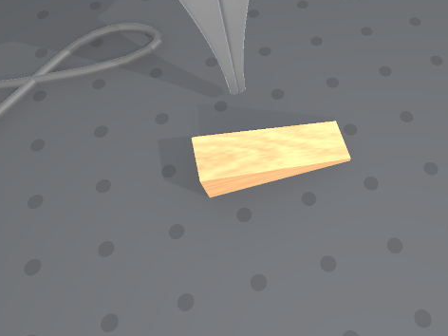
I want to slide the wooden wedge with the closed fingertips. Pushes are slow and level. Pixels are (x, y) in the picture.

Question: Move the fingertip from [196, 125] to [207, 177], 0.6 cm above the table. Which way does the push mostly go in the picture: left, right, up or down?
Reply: down

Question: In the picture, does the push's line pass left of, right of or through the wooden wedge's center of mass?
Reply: Left of it

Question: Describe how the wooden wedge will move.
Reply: It slides, and turns counterclockwise by about 25° (seen from above).
